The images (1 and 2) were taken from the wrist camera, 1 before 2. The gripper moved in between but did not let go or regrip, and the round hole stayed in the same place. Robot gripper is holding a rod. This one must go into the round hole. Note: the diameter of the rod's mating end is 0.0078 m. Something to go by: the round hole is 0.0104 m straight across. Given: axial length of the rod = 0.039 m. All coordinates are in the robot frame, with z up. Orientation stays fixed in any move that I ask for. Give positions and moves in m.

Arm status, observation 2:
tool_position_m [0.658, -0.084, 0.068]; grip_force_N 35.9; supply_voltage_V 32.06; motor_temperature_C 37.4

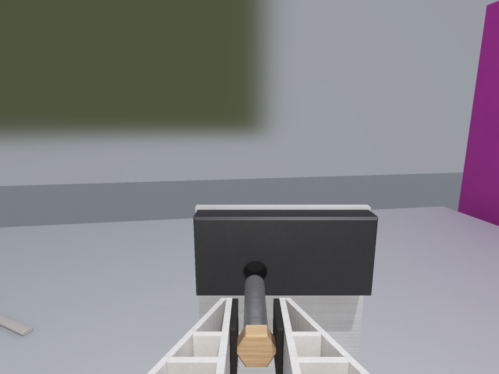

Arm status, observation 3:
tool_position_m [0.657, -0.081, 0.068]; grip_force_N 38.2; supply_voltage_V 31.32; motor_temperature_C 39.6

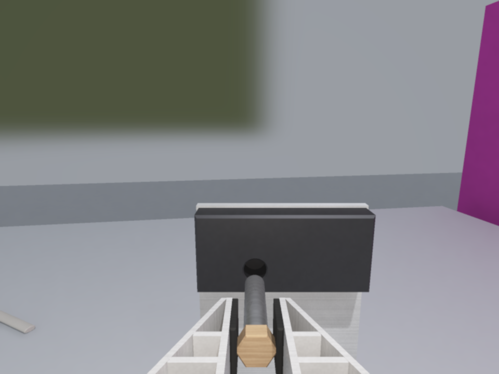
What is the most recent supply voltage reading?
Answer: 31.32 V

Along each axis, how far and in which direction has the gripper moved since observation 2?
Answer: [-0.001, 0.003, 0.000]
